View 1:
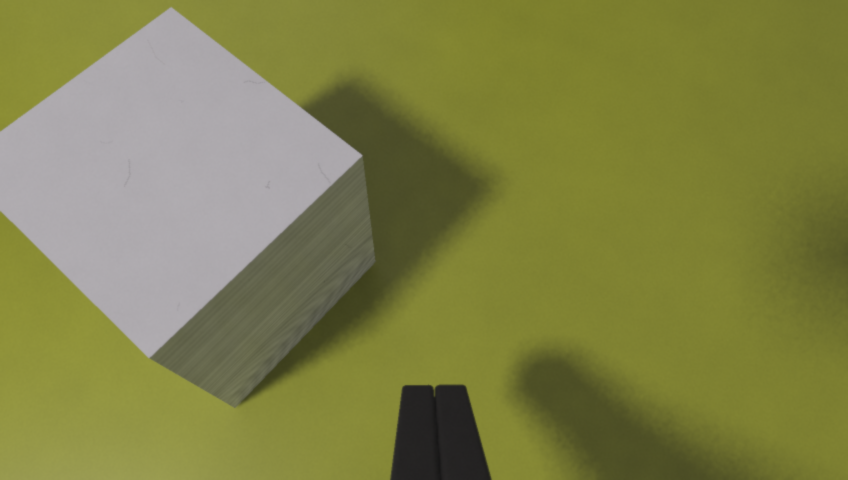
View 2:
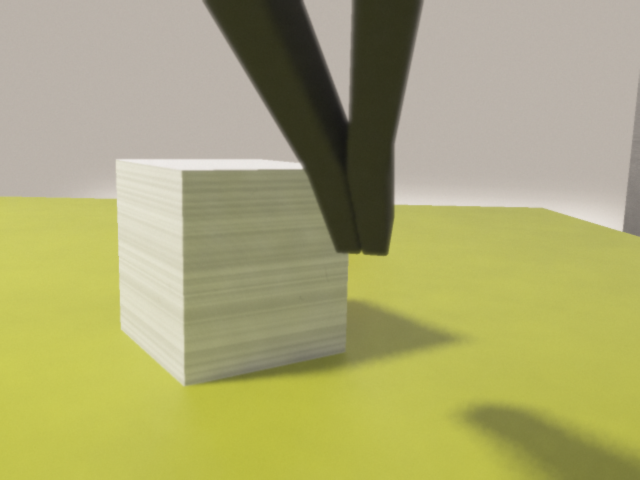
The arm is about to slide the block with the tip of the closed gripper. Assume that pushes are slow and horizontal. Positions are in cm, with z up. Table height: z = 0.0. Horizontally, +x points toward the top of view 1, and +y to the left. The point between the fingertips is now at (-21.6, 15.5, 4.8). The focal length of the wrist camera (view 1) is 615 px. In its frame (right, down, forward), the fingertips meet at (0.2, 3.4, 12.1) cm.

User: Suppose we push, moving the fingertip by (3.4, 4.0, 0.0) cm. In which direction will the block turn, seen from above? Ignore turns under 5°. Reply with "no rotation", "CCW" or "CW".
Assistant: no rotation

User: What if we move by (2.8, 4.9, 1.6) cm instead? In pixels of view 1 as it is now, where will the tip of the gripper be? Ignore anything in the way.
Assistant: (181, 244)
